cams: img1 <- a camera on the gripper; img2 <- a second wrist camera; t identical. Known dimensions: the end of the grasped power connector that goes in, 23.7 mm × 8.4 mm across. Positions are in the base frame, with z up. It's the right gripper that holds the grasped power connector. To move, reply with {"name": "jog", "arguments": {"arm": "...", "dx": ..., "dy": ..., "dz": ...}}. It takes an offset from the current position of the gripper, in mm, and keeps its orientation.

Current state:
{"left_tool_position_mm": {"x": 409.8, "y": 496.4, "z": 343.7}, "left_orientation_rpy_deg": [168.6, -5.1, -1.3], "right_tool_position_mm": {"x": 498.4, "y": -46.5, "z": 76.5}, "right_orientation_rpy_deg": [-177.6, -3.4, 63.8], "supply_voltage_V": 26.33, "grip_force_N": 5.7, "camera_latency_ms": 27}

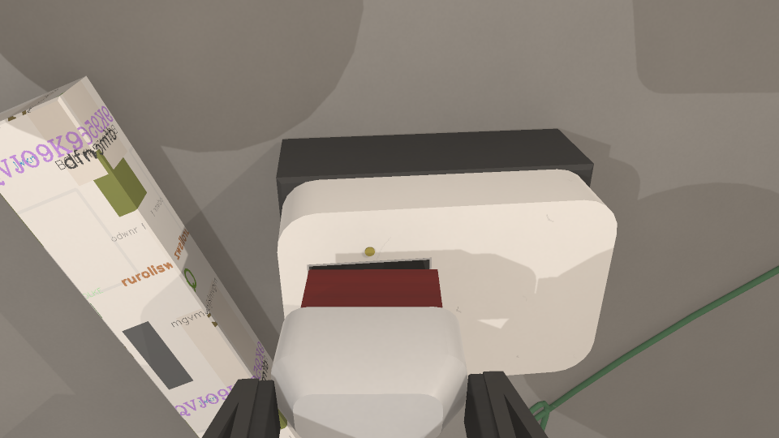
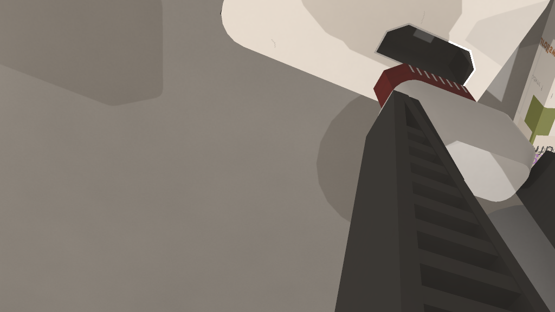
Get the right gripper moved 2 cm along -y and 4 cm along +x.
{"name": "jog", "arguments": {"arm": "right", "dx": 40.0, "dy": -20.0, "dz": 0.0}}
